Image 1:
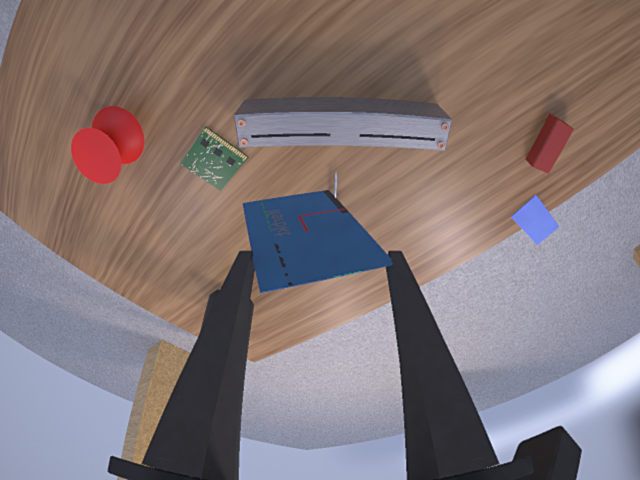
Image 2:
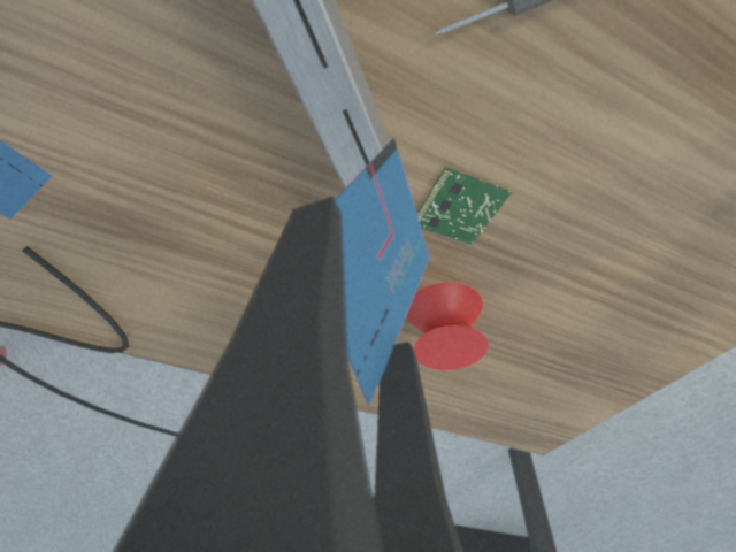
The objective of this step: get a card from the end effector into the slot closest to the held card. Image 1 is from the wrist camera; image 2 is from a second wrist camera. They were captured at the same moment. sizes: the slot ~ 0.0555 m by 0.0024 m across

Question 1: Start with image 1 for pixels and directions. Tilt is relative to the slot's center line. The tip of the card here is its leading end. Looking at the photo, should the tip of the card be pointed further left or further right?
It should be pointed further right.
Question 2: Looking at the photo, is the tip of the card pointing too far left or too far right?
It's pointing too far left.
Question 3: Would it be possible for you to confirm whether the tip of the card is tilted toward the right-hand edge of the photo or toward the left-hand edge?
It is tilted toward the left-hand edge.
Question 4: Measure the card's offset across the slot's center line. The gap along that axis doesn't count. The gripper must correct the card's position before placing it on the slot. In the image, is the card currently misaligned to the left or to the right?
To the right
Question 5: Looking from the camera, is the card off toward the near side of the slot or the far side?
Far side
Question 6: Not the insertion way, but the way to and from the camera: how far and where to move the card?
19.9 mm closer to the camera
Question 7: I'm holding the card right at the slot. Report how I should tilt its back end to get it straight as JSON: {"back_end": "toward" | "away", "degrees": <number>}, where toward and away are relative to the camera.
{"back_end": "away", "degrees": 16.9}
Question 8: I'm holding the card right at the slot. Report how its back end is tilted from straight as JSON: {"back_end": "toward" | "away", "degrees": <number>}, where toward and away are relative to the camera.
{"back_end": "toward", "degrees": 16.9}
